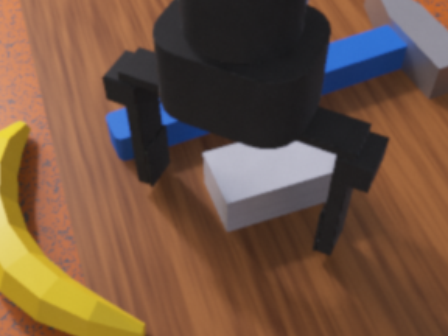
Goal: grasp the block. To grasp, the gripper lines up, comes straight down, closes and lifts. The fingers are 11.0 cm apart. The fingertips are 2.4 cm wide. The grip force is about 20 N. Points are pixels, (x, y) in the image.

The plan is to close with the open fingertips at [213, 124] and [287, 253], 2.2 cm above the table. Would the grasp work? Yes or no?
Yes
